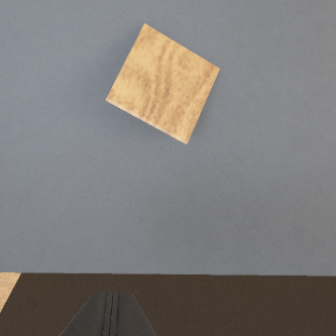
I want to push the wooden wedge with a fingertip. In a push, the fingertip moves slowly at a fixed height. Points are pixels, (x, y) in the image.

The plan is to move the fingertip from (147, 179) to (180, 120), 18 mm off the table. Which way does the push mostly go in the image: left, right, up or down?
up

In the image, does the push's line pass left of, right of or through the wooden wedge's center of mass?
Right of it

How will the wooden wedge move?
It slides, and turns counterclockwise by about 25° (seen from above).
